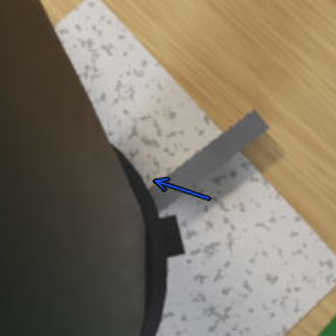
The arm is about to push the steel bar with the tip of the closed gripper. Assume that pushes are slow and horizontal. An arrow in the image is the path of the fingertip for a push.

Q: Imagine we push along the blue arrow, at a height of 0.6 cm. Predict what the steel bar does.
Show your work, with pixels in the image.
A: The push goes from [209, 198] to [155, 180].
In the image, it goes mostly left.
The center of mass is at [190, 172].
The push's line passes below the center of mass.
Pushing left, below the center of mass, turns it clockwise.
Answer: It slides, and turns clockwise by about 25° (seen from above).
